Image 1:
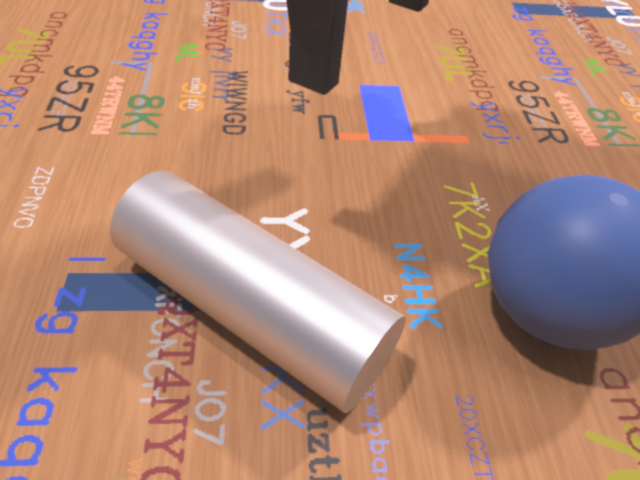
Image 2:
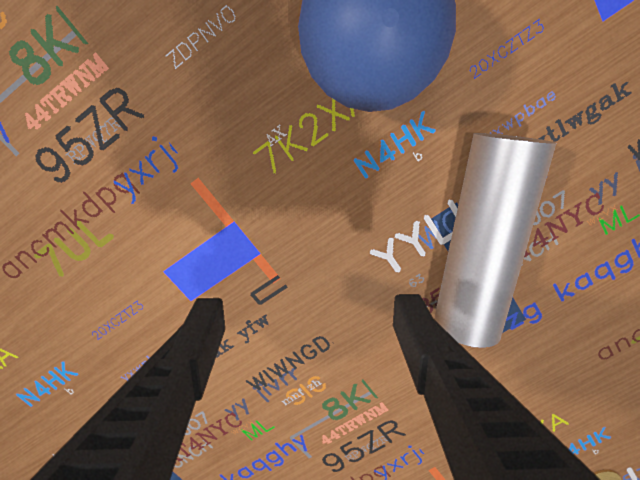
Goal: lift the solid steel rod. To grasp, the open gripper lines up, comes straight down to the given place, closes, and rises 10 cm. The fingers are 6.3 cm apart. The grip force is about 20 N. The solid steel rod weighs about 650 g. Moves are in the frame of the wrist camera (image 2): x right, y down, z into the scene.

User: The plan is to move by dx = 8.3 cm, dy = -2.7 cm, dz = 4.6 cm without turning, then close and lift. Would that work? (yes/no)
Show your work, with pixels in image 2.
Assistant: Open fingertips: (418, 240) and (545, 238)
Their height above the table: 1.2 cm
Way in: clear.
The fingers overlap it by 2.1 cm from their tips.
Width at the pads: 3.3 cm
Once gripped, the pads press on it about 5° from head-on.
Weight: about 650 g
Center of mass: (487, 241), 0.1 cm horizontally from the middle of where it's gripped
The pads can hold that.
Answer: yes

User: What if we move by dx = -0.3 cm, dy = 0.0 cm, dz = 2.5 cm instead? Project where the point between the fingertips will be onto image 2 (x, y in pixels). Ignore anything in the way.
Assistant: (303, 301)

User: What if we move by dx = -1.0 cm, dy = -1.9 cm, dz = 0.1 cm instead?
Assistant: (281, 261)

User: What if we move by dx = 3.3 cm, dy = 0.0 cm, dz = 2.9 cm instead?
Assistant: (385, 300)

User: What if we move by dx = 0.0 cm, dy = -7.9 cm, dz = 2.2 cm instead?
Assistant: (310, 118)
